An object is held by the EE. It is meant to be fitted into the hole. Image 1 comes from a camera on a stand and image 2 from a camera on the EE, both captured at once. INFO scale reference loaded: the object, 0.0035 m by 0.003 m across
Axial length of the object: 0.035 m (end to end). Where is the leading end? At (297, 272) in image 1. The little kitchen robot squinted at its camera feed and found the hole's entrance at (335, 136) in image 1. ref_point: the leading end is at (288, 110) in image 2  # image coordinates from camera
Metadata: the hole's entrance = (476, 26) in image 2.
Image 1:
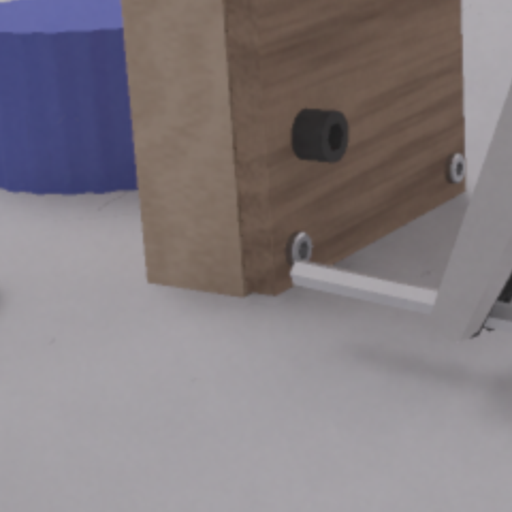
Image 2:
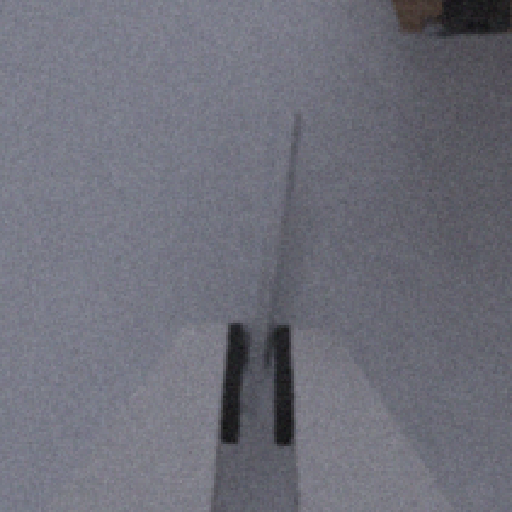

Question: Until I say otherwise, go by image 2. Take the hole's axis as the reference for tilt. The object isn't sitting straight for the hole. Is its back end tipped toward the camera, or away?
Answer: Away

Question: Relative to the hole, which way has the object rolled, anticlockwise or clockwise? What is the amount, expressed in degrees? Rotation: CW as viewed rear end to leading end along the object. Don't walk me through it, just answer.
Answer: 10.3 degrees clockwise

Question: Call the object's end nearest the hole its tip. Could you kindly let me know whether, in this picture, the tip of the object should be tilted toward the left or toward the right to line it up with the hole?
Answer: The tip should be tilted toward the left.

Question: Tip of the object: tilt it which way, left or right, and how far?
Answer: 4.8° to the left

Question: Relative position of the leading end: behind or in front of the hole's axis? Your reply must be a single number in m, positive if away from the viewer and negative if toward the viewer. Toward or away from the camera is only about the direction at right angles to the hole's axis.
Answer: 0.0148

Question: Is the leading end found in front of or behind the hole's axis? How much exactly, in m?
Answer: 0.0148 m behind

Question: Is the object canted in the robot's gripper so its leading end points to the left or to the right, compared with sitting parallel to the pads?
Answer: Right

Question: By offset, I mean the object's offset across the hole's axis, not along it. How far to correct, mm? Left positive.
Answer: -20.8 mm

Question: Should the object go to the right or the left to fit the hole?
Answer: It should go to the right.
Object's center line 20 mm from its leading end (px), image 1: (425, 299)
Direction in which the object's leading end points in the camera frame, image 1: [-0.79, -0.17, 0.58]
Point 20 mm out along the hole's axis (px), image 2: (475, 210)
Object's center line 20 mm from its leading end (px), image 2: (266, 281)
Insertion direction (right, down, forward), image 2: [0.07, -0.95, 0.31]
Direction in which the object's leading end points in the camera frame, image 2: [0.15, -0.95, 0.26]
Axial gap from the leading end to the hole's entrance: 0.0069 m
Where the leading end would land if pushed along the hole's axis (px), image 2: (290, 54)
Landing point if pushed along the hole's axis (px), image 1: (253, 265)
